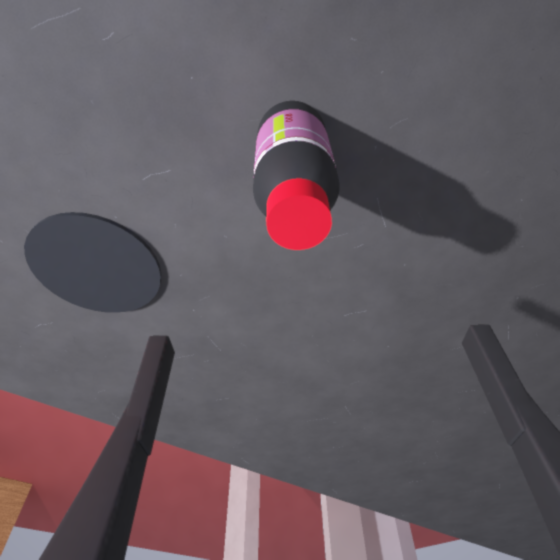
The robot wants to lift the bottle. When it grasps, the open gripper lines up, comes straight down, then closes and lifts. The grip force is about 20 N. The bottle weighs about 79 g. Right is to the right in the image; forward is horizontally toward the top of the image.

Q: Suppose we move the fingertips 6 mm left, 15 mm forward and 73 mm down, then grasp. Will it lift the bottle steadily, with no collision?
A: Yes.
